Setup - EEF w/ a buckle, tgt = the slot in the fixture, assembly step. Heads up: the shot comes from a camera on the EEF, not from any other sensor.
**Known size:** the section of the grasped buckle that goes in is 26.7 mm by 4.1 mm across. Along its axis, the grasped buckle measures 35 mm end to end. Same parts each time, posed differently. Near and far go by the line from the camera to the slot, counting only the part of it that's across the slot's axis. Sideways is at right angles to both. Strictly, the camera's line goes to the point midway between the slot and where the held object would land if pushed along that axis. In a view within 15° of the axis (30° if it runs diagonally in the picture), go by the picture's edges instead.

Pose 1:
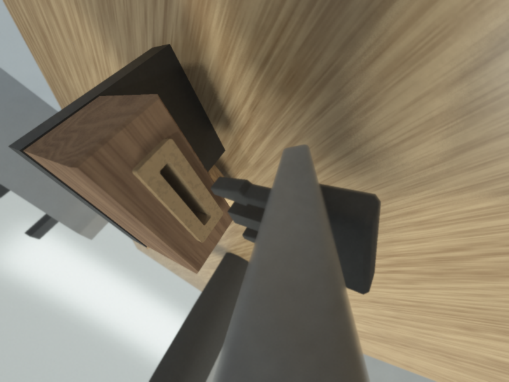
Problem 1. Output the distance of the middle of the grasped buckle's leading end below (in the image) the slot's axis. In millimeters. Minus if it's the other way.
0
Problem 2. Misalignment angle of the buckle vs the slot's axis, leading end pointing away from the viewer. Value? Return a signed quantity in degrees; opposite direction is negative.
0
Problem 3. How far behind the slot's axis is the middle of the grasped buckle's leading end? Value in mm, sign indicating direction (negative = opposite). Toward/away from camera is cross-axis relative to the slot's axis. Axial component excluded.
0
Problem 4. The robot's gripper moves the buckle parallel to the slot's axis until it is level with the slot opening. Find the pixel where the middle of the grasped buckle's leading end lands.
[188, 197]
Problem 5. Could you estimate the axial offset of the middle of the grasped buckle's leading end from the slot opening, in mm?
18 mm

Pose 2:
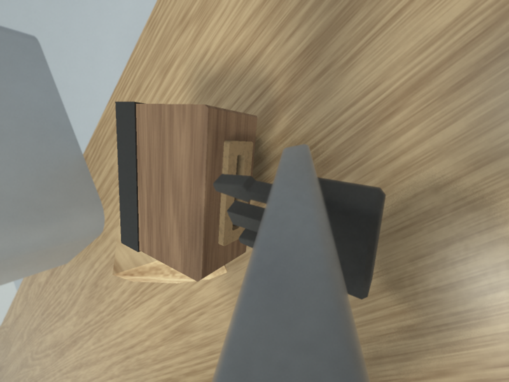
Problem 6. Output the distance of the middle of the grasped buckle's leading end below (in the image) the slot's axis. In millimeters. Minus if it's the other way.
6
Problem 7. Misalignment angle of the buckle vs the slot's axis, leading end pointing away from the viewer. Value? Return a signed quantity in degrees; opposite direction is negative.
0
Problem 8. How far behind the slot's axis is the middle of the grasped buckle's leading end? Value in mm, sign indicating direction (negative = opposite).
-16
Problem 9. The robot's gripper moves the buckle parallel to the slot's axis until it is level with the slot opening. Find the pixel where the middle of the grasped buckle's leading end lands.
[203, 203]
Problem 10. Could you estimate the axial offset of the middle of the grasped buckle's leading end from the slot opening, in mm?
11 mm

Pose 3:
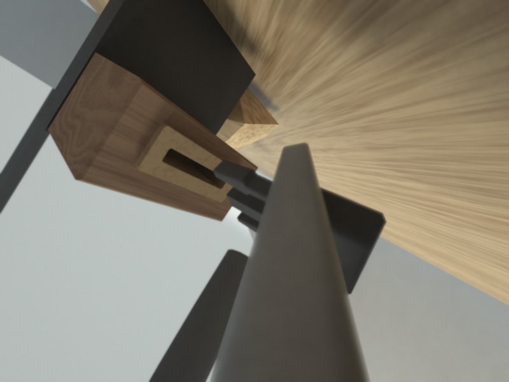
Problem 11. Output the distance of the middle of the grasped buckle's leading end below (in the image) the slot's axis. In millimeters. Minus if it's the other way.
-1
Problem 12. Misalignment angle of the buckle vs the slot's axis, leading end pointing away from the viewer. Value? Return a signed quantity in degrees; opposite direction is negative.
-4
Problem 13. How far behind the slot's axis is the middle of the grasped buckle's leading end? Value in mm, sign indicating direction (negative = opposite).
-2
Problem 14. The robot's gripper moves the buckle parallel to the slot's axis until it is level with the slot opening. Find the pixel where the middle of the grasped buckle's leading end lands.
[197, 165]
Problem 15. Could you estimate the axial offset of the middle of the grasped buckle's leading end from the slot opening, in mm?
18 mm

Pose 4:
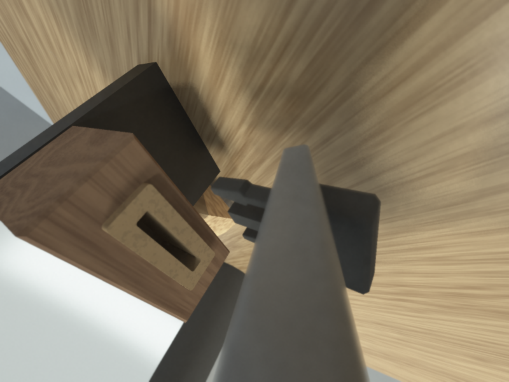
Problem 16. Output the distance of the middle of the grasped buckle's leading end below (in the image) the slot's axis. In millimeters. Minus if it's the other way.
-14
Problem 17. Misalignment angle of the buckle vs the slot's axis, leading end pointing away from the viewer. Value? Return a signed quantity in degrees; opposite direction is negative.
0
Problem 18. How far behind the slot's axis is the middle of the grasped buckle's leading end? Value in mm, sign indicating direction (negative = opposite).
4
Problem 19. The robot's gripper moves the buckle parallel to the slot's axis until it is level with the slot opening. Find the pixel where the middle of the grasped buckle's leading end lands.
[204, 201]
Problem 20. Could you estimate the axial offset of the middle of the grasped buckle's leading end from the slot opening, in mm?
12 mm

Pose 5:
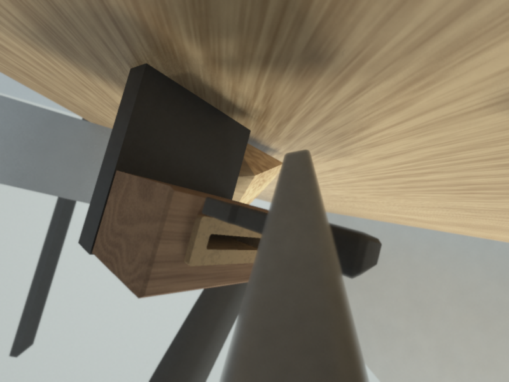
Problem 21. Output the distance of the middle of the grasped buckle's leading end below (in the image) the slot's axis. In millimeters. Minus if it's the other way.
-8
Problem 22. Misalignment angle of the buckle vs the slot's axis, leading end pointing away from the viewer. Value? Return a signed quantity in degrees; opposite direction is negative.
-6
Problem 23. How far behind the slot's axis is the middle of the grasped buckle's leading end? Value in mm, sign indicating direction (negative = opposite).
-13
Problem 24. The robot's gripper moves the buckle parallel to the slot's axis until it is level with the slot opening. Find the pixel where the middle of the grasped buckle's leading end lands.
[221, 207]
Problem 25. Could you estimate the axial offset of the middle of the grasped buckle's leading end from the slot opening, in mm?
5 mm

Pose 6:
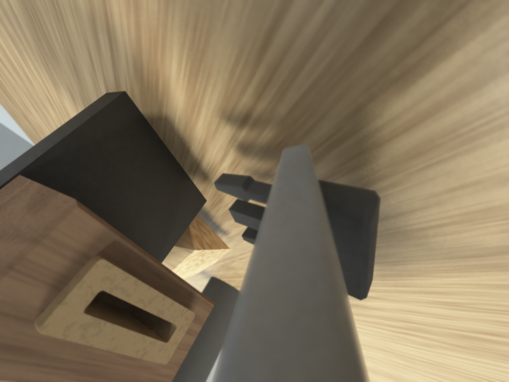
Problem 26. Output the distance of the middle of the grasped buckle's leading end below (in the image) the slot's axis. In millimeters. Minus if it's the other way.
-33
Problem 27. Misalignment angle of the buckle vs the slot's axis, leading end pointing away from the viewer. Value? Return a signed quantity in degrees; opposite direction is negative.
1
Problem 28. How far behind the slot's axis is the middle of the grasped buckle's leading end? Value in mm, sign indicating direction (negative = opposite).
6
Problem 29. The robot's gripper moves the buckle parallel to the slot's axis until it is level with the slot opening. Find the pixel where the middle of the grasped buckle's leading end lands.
[217, 205]
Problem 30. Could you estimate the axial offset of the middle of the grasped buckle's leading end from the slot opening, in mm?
6 mm

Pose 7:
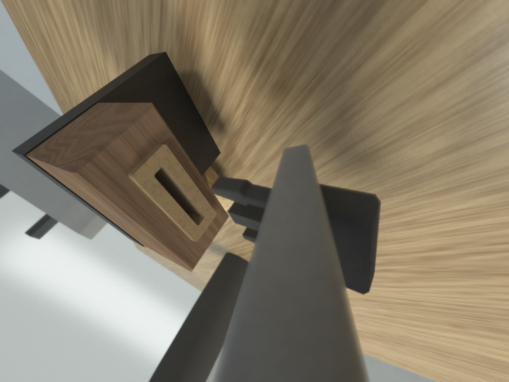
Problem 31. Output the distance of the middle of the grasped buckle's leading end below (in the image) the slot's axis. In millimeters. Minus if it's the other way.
-1
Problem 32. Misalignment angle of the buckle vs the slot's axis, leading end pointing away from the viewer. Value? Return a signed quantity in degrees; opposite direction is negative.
0
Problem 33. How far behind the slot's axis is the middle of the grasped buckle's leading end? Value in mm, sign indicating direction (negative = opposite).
-2
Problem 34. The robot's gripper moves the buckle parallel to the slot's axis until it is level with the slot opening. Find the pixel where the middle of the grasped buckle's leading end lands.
[178, 194]
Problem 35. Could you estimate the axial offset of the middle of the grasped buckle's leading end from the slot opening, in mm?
23 mm

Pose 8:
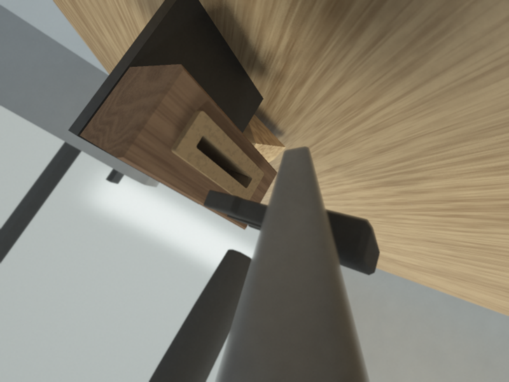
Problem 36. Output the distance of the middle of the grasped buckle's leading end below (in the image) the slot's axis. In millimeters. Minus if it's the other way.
12
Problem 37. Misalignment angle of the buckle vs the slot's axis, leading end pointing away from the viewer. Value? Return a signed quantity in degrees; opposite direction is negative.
-6
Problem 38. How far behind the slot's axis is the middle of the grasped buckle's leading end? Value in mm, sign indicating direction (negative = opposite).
-3
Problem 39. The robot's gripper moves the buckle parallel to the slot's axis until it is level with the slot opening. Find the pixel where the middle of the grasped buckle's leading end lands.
[205, 195]
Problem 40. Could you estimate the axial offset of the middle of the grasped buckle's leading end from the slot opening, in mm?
13 mm
